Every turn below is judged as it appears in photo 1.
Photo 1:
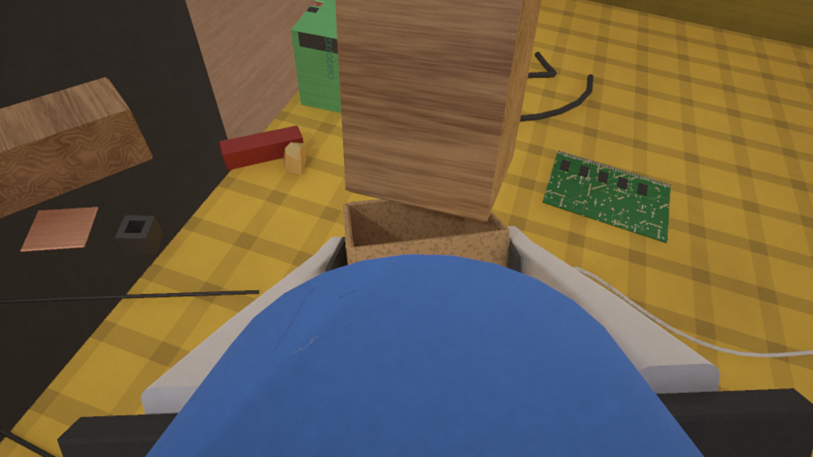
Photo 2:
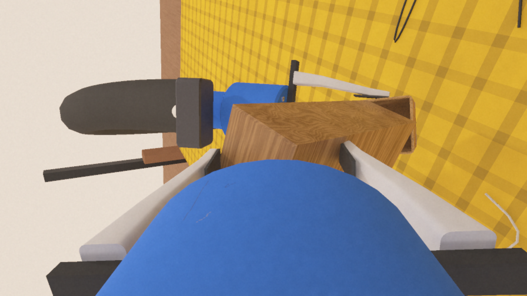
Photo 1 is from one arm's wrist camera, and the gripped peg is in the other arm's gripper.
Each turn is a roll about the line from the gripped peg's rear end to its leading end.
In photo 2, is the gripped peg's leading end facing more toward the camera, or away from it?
away
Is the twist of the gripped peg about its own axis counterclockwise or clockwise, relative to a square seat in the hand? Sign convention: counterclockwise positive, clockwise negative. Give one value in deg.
-27
